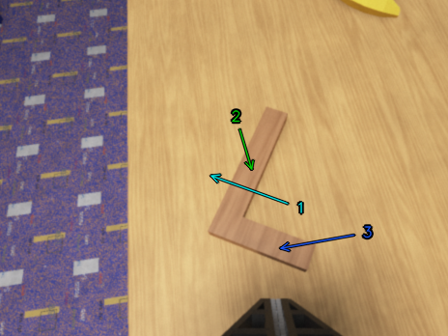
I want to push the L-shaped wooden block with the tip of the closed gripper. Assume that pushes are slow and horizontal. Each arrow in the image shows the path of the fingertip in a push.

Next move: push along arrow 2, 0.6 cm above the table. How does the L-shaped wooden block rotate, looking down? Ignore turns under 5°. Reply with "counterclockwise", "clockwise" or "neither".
clockwise
